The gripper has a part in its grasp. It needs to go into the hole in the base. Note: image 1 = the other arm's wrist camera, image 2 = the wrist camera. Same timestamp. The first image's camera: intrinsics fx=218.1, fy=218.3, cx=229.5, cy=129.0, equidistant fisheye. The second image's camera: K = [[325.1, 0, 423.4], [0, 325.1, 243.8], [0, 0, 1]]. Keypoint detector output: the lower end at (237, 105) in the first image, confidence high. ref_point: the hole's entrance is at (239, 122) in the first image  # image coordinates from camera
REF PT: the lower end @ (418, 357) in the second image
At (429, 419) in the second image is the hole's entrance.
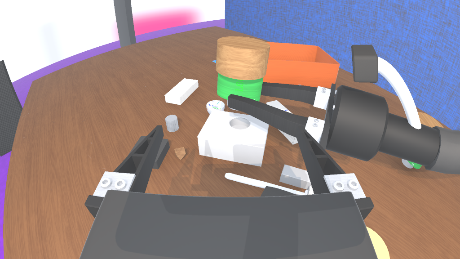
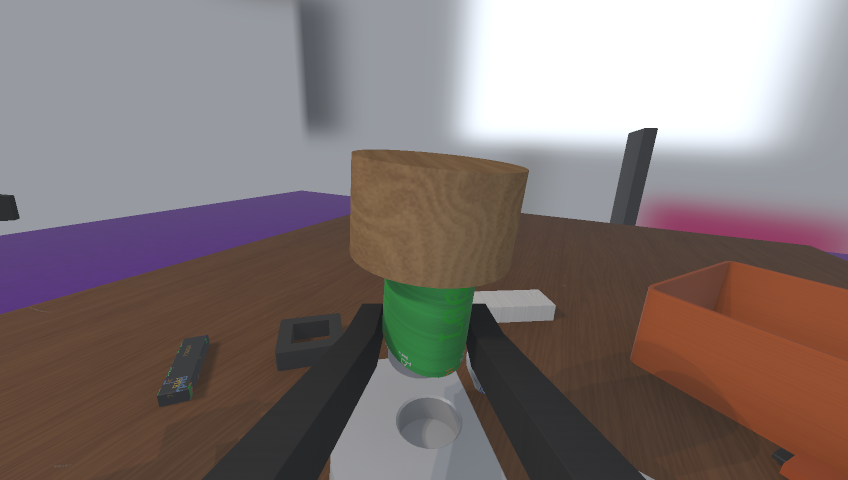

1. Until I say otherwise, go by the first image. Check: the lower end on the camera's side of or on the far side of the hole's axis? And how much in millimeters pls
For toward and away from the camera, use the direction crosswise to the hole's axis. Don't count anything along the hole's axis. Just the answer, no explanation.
4.1 mm to the camera's side

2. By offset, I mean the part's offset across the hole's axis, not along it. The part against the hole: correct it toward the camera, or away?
away

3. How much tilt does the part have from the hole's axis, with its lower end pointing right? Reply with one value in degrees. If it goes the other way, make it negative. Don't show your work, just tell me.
-4

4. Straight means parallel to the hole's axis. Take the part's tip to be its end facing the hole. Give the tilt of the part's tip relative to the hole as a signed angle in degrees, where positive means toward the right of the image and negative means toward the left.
-4°

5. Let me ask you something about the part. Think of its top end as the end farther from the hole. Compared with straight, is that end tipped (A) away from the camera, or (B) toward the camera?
A
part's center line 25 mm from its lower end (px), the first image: (239, 87)
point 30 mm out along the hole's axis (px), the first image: (240, 103)
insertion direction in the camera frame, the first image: [-0.01, 0.78, 0.62]
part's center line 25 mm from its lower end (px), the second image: (424, 305)
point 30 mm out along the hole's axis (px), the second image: (432, 361)
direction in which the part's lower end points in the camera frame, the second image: [-0.09, 0.94, 0.33]
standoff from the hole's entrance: 29.9 mm
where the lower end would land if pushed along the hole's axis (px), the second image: (416, 414)
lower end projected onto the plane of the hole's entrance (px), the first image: (236, 124)

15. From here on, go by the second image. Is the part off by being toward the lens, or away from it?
Away from the lens, 2.2 mm.

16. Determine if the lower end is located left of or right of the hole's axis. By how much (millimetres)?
5.6 mm left
